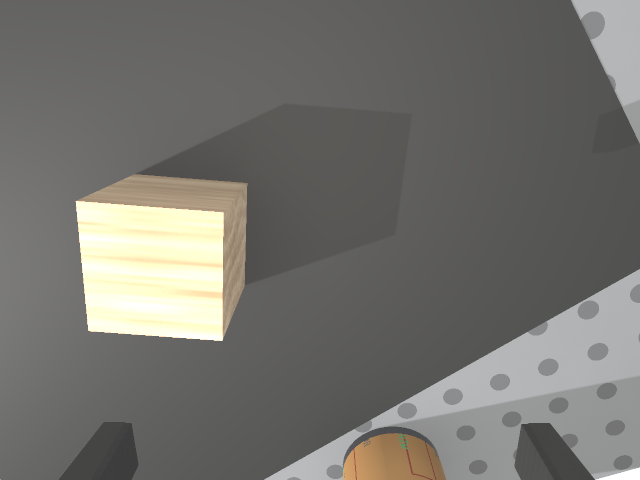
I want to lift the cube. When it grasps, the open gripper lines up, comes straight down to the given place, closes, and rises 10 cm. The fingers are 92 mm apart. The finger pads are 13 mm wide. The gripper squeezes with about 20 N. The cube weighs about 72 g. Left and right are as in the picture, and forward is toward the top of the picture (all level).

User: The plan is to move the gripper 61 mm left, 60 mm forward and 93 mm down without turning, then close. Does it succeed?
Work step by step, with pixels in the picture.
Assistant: Open fingertips: [56, 145] and [288, 144]
Their height above the table: 15 mm
Way in: clear.
Between the pads: nothing. They close 8 mm to the side of it.
Answer: No.

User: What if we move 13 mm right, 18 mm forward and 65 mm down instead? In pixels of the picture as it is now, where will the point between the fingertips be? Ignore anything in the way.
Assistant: [362, 271]

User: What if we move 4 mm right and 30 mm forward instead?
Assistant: [342, 335]

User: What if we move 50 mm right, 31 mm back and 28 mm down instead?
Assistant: [479, 457]

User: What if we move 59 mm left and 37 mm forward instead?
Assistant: [52, 305]
